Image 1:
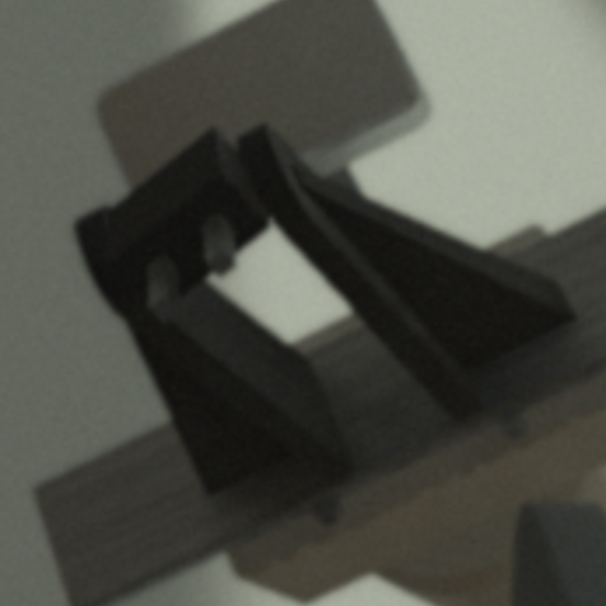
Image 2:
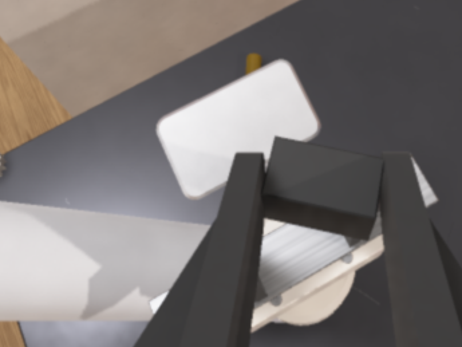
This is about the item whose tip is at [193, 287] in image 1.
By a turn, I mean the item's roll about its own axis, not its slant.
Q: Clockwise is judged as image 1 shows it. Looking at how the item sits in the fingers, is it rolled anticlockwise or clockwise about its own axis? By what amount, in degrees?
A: Anticlockwise, 11 degrees
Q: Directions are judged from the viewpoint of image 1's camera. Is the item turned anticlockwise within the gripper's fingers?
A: Yes
